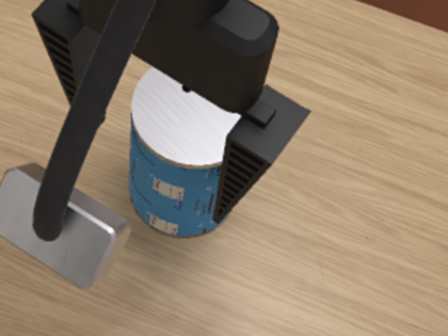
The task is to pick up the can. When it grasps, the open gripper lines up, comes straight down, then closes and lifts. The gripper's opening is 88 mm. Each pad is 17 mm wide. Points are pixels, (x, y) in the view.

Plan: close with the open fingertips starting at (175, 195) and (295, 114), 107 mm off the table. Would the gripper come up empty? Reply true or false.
true
